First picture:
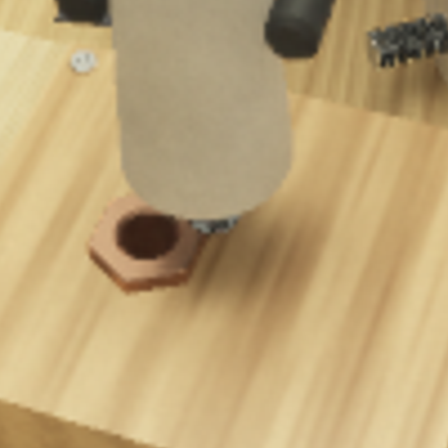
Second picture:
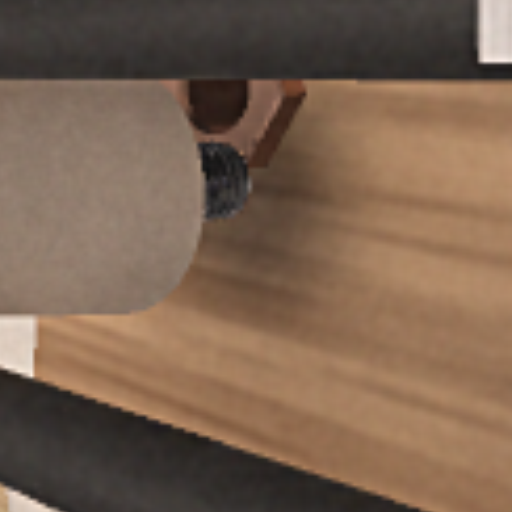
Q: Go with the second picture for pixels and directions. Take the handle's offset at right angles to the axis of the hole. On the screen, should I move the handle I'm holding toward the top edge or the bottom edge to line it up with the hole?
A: top
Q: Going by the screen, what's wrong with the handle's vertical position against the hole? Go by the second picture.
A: It's low
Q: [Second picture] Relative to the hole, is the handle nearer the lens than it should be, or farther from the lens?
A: Nearer
